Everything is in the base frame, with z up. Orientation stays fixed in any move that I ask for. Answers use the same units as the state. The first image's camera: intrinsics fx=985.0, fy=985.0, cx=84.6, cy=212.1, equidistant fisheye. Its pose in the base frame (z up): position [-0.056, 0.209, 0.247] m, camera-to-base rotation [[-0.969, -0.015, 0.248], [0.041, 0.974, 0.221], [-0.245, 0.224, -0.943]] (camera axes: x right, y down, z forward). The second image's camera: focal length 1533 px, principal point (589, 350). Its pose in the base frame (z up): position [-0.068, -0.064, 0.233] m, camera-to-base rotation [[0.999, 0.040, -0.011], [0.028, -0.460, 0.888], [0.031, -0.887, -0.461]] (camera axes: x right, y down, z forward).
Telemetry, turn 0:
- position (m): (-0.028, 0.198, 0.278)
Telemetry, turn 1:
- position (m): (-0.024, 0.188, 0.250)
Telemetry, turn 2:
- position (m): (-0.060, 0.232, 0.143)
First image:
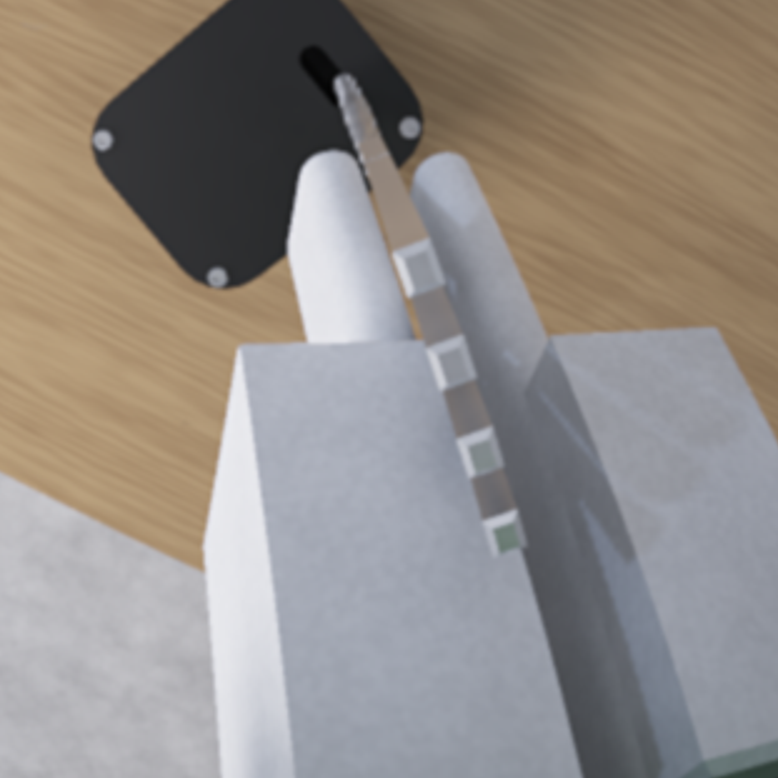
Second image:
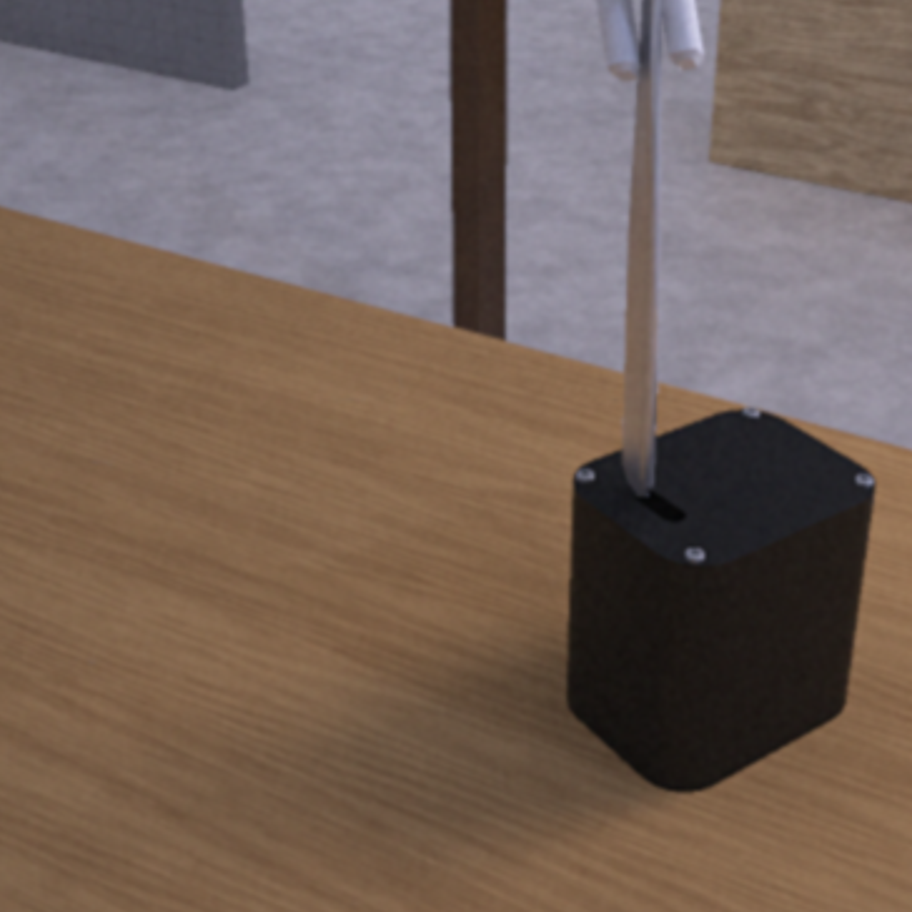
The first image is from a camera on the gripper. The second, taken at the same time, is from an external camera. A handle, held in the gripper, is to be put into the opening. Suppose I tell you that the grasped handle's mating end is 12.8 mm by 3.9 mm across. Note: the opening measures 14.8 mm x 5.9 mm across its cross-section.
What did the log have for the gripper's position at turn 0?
(-0.028, 0.198, 0.278)
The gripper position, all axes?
(-0.060, 0.232, 0.143)
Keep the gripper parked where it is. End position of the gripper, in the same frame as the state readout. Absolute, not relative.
(-0.060, 0.232, 0.143)
